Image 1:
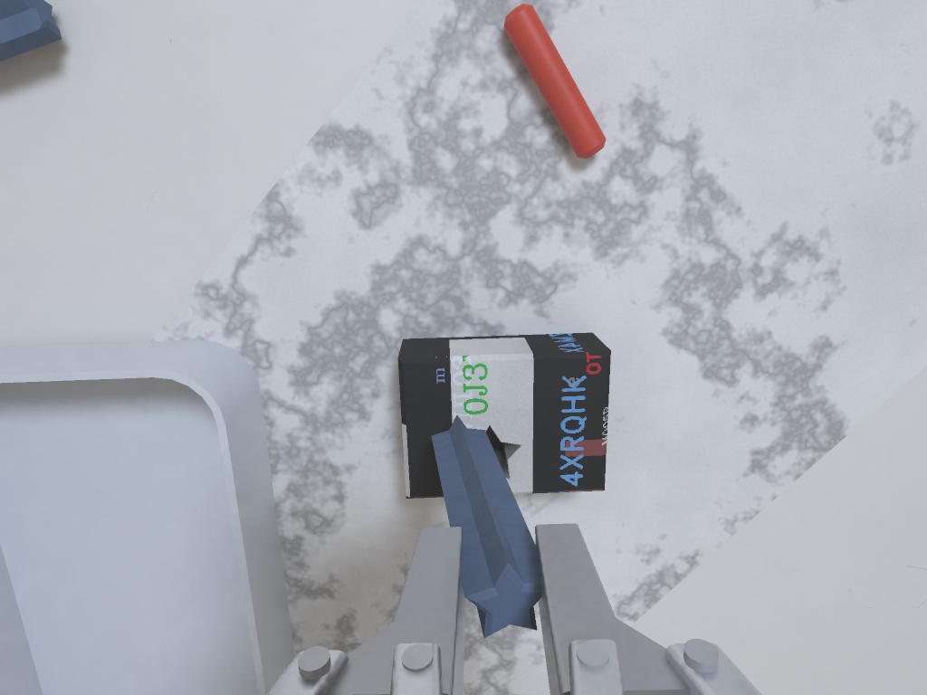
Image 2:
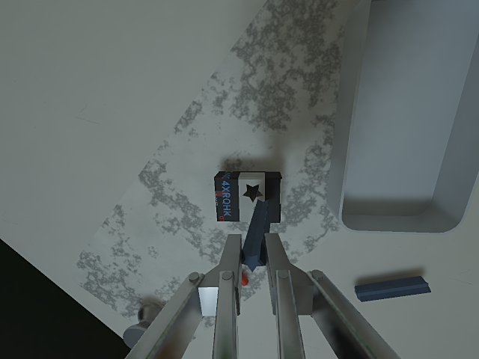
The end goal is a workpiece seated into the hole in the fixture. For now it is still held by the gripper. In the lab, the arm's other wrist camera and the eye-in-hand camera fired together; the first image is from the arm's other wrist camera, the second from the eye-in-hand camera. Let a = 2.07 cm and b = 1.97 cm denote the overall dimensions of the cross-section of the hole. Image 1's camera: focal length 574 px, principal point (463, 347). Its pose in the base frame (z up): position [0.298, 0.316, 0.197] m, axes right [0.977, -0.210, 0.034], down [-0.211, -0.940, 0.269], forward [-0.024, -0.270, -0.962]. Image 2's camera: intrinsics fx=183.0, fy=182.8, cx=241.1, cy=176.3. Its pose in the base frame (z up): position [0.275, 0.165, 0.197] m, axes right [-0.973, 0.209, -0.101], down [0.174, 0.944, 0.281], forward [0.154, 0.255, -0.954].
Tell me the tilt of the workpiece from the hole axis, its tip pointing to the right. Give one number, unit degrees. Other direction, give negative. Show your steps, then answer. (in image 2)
Tip at (263, 205)
50 mm back along its center line: (256, 236)
If it were straight, that would be at (264, 236)
The difference has a component of 7.3 px to the left
At about 1.42 px/mm, that's 7.3 / 1.42 = 5.1 mm
Its rear end leans asin(5.1 / 50) = 6° that way, so its tip points to the right
So: +6
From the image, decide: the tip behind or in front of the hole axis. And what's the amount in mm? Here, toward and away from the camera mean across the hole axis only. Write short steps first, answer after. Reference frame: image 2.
Image 2: tip at (263, 205), hole at (252, 192)
Image 1: tip at (458, 439), hole at (490, 456)
Let g be the gap along the axis, d the offset away from image 2's camera, and s the offset to the right in image 2
s ≈ 10.8 mm
In image 2 it looks 11.5 mm out along the axis: 0.36 g + 0.93 d - 0.07 s = 11.5
In image 1 it looks -6.7 mm out along the axis: 0.45 g - 0.88 d - 0.16 s = -6.7
Solving: g = 8.4 mm, d = 9.9 mm
So: behind, 9.9 mm
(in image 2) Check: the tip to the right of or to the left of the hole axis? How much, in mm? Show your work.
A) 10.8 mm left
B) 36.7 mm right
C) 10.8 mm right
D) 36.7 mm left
Tip at (263, 205), hole at (252, 192)
Gap along the axis ≈ 8.4 mm
Pushed straight in, it lands at (263, 202)
Its miss has a component of 10.8 px to the right
Scale that way ≈ 1.0 px/mm
Offset = 10.8 / 1.0 = 10.8 mm
So: C
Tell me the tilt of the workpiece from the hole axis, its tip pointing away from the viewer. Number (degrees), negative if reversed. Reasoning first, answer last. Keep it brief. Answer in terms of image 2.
If it were straight, the workpiece would be seen about 25° from end-on
It's seen about 26° from end-on
Its rear end leans 26 - 25 = 1° away from the viewer, so its tip points toward the viewer
So: -1
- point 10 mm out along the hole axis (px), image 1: (492, 470)
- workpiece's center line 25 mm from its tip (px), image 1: (470, 477)
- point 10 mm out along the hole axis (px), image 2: (252, 196)
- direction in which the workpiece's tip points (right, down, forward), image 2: [0.20, -0.29, 0.94]
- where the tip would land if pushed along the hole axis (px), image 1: (457, 428)
